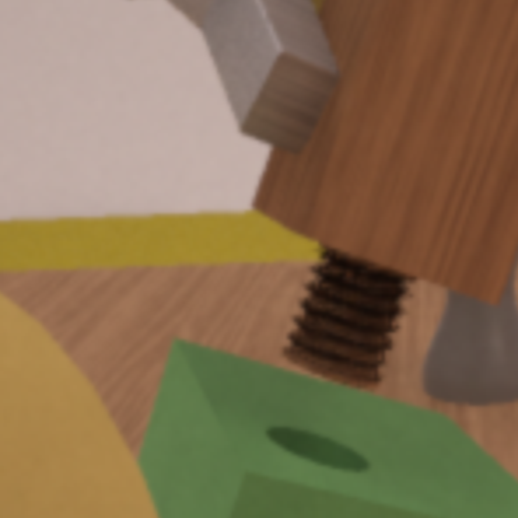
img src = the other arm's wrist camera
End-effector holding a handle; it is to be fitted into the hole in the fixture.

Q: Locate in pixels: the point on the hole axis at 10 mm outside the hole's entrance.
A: (339, 388)
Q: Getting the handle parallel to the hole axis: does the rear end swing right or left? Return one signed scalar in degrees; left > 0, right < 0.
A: 0
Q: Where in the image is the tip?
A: (329, 371)
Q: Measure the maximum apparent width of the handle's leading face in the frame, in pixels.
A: 98 px
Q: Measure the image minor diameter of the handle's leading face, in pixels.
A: 15 px
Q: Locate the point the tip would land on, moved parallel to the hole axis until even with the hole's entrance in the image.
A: (303, 446)
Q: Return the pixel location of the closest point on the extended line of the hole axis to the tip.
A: (344, 374)
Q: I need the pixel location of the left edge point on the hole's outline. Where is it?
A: (266, 430)
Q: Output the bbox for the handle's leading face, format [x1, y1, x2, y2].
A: [283, 353, 375, 389]
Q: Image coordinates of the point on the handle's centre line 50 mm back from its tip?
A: (449, 28)
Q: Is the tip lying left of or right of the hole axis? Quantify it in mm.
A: Left, 2.2 mm
